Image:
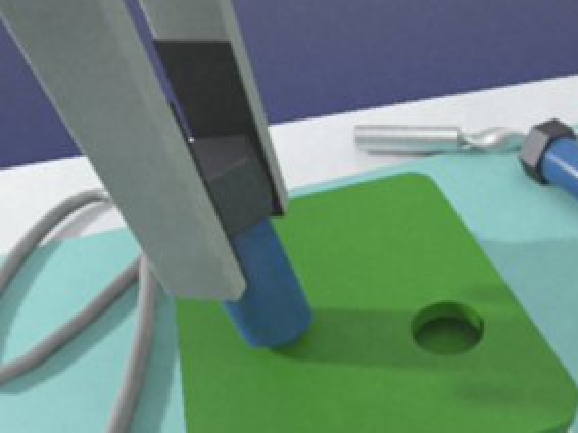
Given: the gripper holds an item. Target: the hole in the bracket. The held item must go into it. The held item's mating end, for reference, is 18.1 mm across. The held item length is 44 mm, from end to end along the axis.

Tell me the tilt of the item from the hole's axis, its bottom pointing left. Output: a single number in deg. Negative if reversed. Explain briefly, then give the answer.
Bottom at (280, 327)
20 mm back along its center line: (245, 262)
If it were straight, that would be at (257, 266)
The difference has a component of 11.8 px left
At about 4.65 px/mm, that's 11.8 / 4.65 = 2.5 mm
Its back end leans asin(2.5 / 20) = 7° that way, so its bottom points right
Answer: -7
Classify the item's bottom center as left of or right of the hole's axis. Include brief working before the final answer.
Bottom at (280, 327), hole at (447, 327)
Gap along the axis ≈ 1.4 mm
Pushed straight in, it lands at (282, 331)
Its miss has a component of 162.7 px left
Scale that way ≈ 3.97 px/mm
Offset = 162.7 / 3.97 = 41.0 mm
Answer: Left
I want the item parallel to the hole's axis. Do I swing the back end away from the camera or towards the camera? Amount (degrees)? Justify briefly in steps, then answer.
Bottom at (280, 327)
20 mm back along its center line: (245, 262)
If it were straight, that would be at (257, 266)
The difference has a component of 7.0 px away from the camera
At about 2.84 px/mm, that's 7.0 / 2.84 = 2.5 mm
Its back end leans asin(2.5 / 20) = 7° that way, so its bottom points towards the camera
Answer: Towards, 7°
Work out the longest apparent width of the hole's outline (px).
74 px
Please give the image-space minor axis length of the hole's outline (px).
54 px
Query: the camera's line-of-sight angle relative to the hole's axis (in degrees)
43°
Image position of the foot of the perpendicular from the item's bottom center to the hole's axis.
(447, 323)
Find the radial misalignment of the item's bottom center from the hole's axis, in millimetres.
42.1 mm
